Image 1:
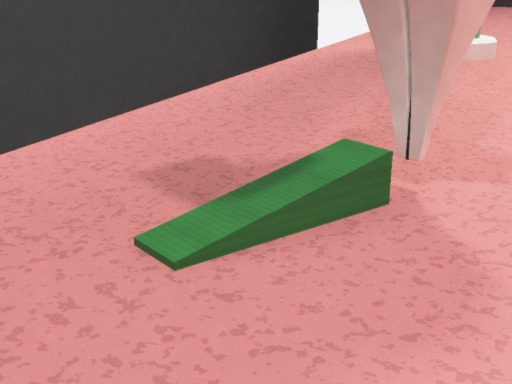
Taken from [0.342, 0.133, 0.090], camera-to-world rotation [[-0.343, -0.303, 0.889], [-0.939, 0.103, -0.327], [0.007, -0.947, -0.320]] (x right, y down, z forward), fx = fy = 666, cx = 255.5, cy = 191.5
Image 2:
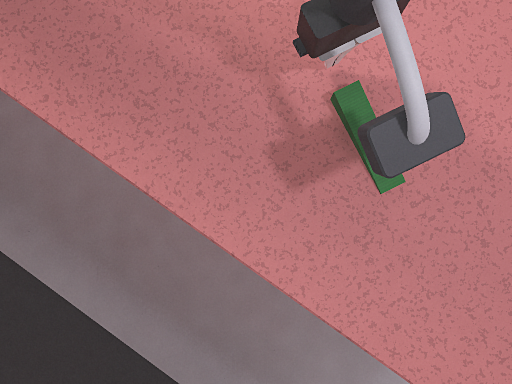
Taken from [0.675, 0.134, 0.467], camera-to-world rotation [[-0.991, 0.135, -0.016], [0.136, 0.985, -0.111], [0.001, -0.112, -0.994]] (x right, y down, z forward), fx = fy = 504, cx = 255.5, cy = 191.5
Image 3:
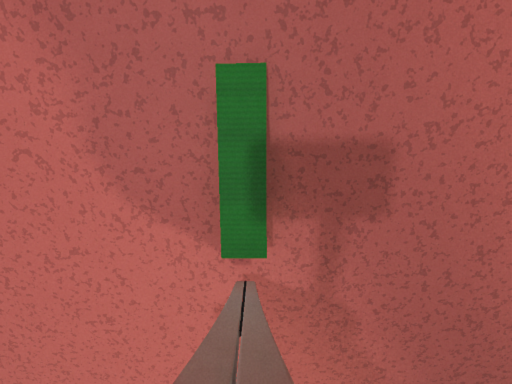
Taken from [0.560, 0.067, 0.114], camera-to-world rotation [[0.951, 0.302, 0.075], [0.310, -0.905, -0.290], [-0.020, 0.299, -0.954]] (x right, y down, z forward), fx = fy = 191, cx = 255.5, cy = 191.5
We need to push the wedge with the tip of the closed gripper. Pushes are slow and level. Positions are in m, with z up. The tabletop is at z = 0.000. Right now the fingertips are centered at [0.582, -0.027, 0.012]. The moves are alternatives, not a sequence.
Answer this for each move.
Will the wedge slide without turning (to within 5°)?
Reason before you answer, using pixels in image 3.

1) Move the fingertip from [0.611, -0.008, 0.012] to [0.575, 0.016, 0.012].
Center of mass: [243, 187]
Path: [297, 273] to [255, 224]
Looking along the push, its line passes 0.008 m left of the center of mass.
Pushing on the left turns it clockwise.
Answer: No.

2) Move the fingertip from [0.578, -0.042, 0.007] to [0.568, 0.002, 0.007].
Center of mass: [243, 187]
Path: [234, 293] to [239, 237]
The line of the push goes through the center of mass.
That leaves almost no lever to turn it.
Answer: Yes.
